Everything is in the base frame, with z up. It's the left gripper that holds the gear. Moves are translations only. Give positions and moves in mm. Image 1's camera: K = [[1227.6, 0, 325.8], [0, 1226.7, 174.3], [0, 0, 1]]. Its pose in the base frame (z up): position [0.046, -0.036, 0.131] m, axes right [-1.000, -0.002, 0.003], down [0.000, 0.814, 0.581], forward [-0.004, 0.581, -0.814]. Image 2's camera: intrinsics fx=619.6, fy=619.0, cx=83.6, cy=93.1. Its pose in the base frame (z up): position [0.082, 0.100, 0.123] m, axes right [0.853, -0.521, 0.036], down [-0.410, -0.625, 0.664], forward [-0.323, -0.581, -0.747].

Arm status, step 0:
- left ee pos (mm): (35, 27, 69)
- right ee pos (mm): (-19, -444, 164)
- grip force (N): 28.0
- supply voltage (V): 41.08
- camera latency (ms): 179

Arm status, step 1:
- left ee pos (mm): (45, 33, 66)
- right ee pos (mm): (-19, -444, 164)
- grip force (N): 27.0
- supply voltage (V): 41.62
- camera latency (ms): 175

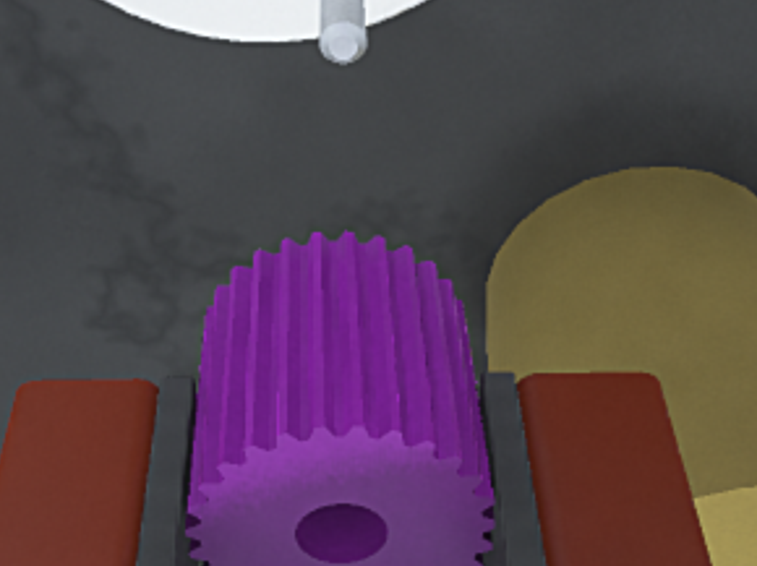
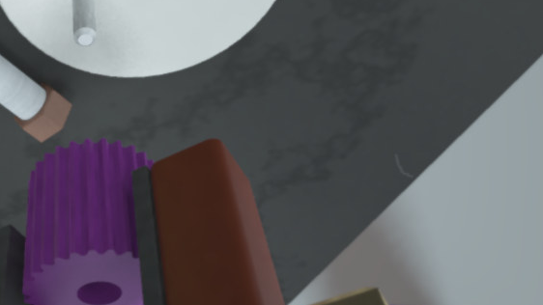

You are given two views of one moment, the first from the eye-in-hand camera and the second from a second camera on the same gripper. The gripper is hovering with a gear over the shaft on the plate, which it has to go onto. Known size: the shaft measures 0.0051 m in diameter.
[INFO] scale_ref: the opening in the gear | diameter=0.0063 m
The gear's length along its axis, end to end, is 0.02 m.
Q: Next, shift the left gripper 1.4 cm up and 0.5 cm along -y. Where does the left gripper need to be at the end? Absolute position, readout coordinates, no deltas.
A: (45, 28, 80)
